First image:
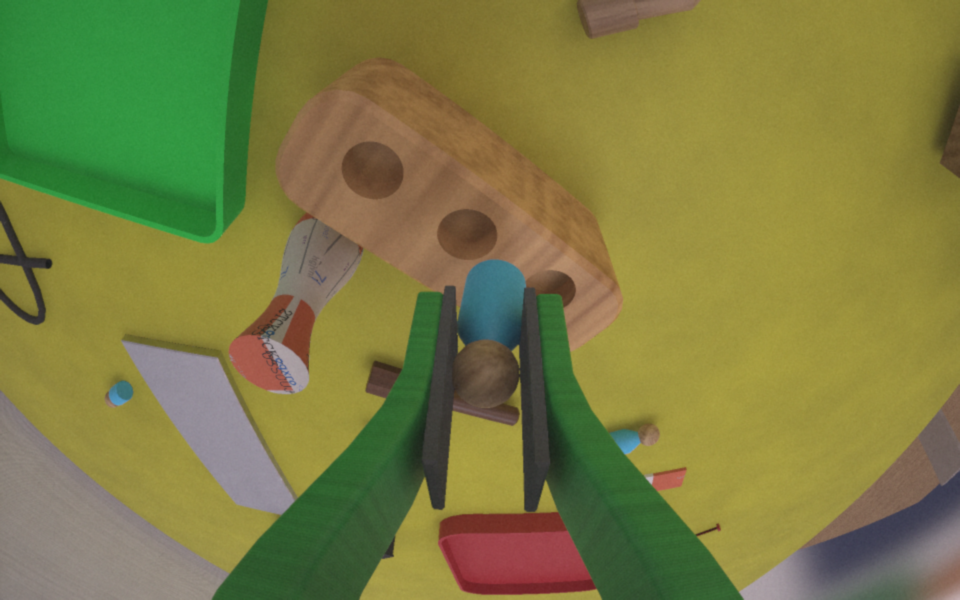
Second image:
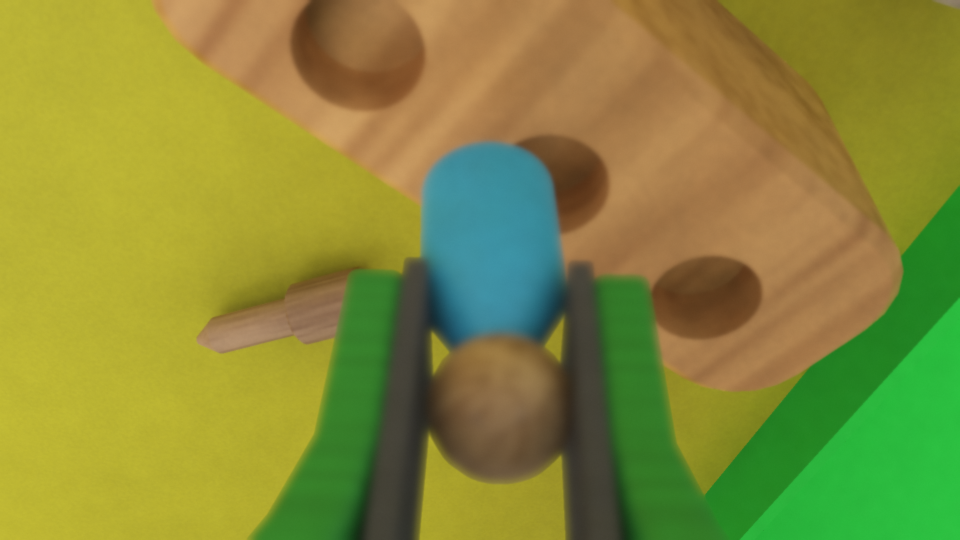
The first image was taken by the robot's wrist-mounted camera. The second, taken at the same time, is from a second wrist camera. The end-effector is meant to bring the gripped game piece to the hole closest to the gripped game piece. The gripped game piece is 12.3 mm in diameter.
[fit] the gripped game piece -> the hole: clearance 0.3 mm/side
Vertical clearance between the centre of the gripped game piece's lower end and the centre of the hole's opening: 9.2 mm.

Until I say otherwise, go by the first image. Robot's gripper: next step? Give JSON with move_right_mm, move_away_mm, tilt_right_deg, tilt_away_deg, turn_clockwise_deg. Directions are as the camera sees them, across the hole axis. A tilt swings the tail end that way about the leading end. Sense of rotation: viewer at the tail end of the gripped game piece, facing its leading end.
{"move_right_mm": -6.5, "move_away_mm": -5.4, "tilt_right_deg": 4, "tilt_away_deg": 4, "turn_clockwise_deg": 0}
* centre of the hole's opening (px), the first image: (467, 235)
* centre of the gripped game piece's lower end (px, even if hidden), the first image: (495, 283)
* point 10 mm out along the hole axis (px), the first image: (464, 263)
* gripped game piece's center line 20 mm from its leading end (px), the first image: (488, 350)
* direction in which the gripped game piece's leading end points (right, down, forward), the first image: [0.09, -0.58, 0.81]
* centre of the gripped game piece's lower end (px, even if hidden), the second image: (487, 192)
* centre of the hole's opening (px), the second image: (548, 187)
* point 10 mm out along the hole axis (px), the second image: (551, 246)
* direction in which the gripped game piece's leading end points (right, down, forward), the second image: [-0.04, -0.69, 0.73]
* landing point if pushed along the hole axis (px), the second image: (489, 140)
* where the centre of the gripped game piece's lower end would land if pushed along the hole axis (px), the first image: (495, 257)
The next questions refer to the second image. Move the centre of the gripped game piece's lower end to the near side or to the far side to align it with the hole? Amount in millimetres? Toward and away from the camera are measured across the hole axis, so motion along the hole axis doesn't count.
5.9 mm to the far side
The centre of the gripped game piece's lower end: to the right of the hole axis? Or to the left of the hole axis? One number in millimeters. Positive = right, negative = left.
-6.1
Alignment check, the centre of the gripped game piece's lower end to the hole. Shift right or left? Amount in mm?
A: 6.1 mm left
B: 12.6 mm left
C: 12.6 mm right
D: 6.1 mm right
D
